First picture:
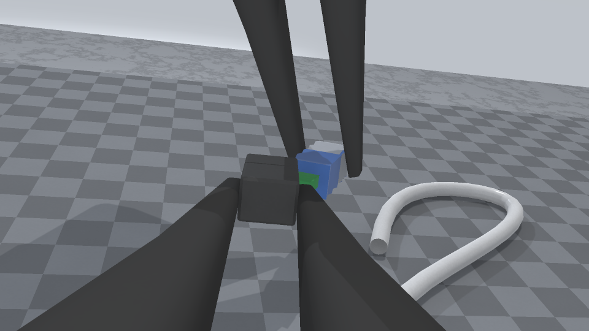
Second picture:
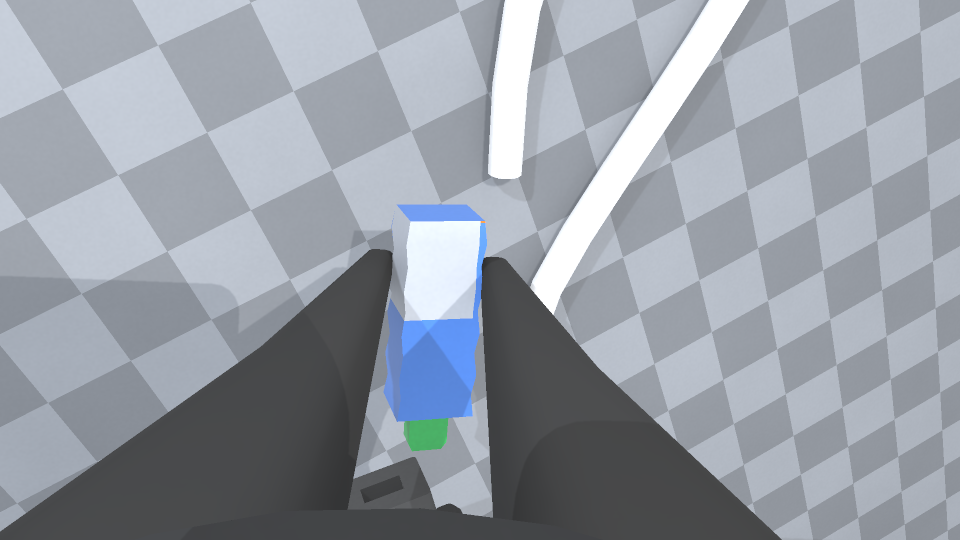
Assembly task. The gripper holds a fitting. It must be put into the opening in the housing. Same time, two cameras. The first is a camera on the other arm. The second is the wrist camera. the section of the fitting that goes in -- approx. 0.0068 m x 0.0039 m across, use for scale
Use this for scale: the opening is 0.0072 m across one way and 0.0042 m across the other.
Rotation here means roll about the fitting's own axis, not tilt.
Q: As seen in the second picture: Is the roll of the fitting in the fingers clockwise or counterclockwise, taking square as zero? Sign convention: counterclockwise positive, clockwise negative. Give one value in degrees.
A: 16
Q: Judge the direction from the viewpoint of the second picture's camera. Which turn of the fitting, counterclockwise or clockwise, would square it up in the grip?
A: Clockwise
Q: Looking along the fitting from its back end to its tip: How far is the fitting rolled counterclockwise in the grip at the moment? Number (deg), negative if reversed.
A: 16
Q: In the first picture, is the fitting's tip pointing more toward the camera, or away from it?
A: Toward
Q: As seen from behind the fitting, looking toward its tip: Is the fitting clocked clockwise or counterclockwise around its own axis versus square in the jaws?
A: Counterclockwise
